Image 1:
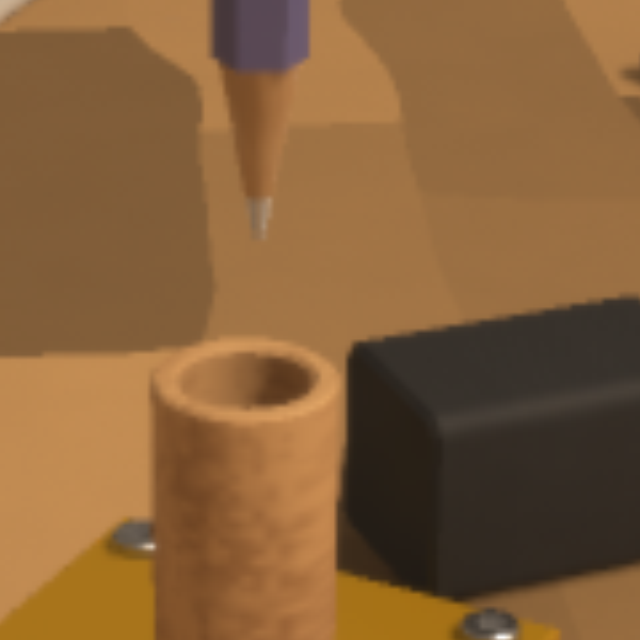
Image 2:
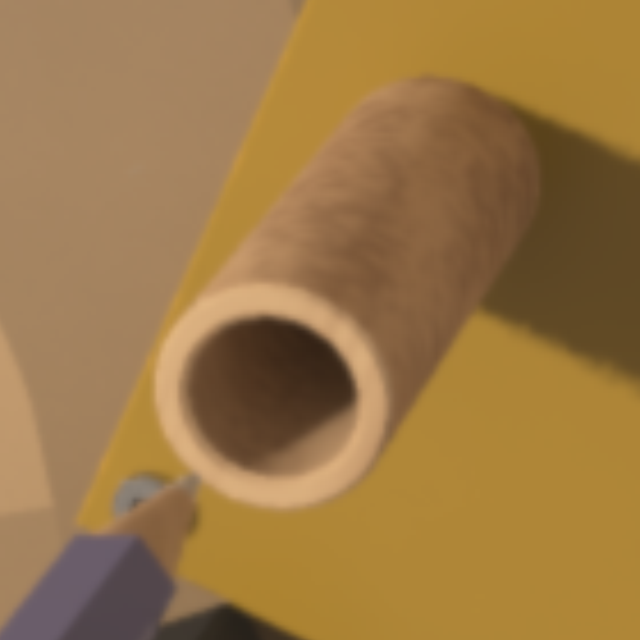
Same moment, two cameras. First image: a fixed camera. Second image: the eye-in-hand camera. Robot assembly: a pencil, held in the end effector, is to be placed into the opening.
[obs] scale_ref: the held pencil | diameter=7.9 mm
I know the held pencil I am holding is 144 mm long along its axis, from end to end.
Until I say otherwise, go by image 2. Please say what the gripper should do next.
It's lined up and straight, so guide it straight in.
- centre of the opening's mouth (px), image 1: [245, 376]
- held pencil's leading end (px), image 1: [258, 238]
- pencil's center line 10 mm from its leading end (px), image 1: [259, 125]
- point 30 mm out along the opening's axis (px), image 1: [246, 42]
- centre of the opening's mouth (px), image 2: [270, 401]
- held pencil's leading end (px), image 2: [195, 477]
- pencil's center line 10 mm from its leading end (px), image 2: [145, 544]
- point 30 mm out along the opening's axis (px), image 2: [126, 598]
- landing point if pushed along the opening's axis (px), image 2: [254, 397]
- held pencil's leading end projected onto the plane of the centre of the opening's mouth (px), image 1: [257, 377]
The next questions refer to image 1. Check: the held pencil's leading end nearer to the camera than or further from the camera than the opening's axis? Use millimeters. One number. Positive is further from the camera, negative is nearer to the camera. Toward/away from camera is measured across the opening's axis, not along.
0
